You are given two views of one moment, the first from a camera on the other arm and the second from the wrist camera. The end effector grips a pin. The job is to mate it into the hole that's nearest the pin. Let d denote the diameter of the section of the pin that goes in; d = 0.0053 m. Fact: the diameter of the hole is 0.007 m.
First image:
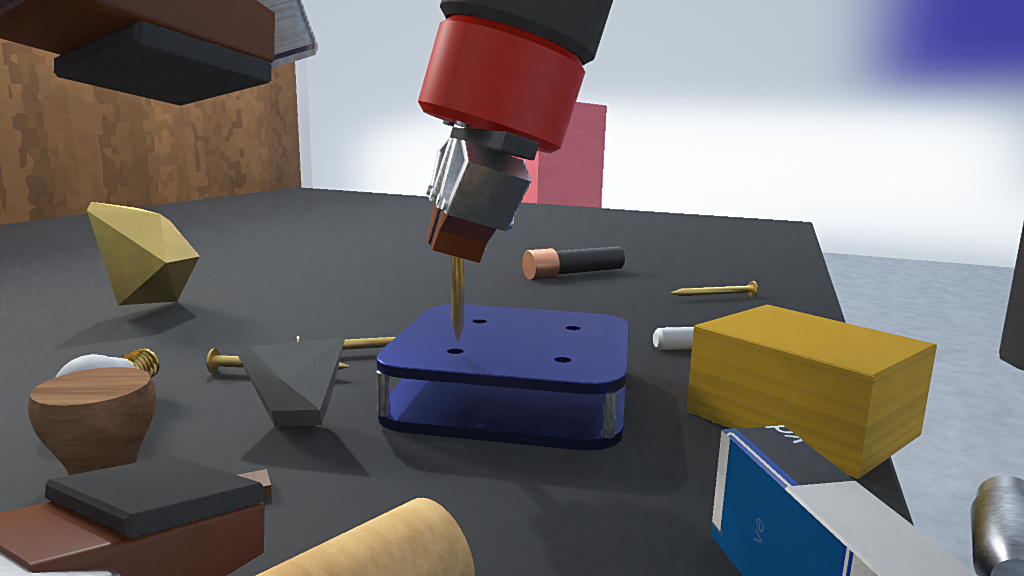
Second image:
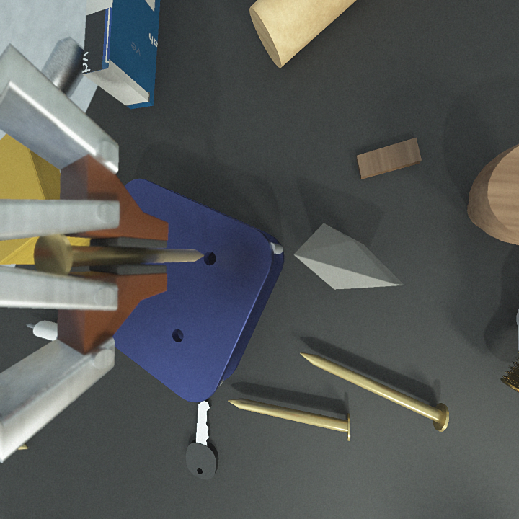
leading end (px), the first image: (457, 341)
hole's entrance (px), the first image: (455, 351)
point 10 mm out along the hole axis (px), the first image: (455, 328)
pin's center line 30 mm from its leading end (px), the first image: (457, 269)
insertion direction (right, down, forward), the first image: [-0.02, 0.97, 0.24]
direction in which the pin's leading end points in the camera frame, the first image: [-0.02, 0.98, 0.22]
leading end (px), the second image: (203, 255)
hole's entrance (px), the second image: (209, 258)
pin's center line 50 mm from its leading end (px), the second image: (112, 255)
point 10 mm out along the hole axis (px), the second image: (198, 258)
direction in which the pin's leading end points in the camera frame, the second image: [0.32, -0.02, 0.95]
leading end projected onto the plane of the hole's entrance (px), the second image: (208, 255)
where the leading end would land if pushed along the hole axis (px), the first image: (457, 352)
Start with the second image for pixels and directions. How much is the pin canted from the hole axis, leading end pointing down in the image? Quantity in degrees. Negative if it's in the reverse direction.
-1.4
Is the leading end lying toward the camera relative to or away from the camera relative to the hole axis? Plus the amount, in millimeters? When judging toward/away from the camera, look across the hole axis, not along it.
away, 0.8 mm
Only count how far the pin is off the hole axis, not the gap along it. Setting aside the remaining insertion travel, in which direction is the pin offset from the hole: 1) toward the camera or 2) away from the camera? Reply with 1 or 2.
2
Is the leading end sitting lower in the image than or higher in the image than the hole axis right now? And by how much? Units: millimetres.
higher, 1.5 mm
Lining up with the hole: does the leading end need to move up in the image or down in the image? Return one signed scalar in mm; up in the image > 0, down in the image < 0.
-1.5
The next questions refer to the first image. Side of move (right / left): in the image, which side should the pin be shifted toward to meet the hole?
Left
